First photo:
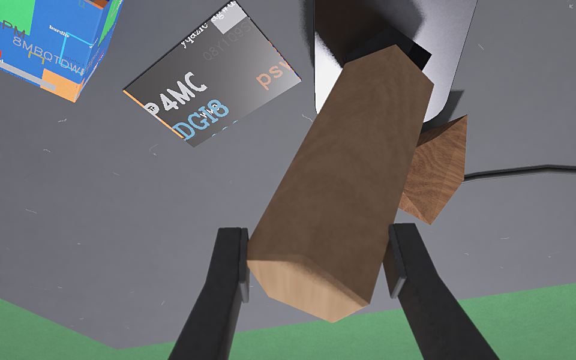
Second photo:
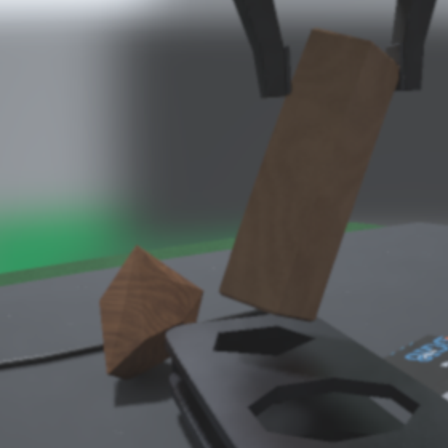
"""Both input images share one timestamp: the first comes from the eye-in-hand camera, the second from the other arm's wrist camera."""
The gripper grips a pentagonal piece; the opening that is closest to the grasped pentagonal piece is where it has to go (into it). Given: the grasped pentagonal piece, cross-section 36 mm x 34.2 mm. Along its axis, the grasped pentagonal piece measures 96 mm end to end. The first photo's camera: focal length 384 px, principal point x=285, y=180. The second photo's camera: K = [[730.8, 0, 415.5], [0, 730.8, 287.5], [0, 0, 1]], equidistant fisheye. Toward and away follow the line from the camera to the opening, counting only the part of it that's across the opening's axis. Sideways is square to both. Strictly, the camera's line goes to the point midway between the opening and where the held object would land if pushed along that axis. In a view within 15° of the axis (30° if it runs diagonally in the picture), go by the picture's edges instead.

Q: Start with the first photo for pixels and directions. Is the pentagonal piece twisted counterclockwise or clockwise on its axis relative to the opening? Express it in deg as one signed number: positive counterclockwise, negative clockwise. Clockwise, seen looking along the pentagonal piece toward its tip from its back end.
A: -4
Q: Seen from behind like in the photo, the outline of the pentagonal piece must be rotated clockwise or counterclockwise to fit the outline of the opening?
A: counterclockwise
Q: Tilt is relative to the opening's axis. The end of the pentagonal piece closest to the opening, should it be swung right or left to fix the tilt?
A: It should be swung left.
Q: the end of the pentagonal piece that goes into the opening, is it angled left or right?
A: right
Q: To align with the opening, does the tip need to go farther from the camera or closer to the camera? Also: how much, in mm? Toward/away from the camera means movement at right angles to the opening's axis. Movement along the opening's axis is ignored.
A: Farther, 1.2 mm
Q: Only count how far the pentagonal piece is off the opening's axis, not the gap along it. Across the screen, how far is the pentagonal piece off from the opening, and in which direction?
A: 0.8 mm to the left
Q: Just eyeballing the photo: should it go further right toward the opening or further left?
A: It should go further right.
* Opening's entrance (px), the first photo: x=384, y=69
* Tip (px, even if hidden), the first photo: x=386, y=83
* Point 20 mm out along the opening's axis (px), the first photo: x=391, y=96
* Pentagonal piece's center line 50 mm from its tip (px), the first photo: x=350, y=169
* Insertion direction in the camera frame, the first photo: [0.03, -0.75, 0.66]
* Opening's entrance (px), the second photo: x=260, y=340
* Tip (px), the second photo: x=262, y=306
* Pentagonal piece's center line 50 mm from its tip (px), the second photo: x=308, y=170
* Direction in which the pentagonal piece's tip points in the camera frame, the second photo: [-0.32, 0.95, 0.00]
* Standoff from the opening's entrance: 12.3 mm
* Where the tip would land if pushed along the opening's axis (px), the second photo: x=264, y=340
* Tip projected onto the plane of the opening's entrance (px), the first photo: x=382, y=67
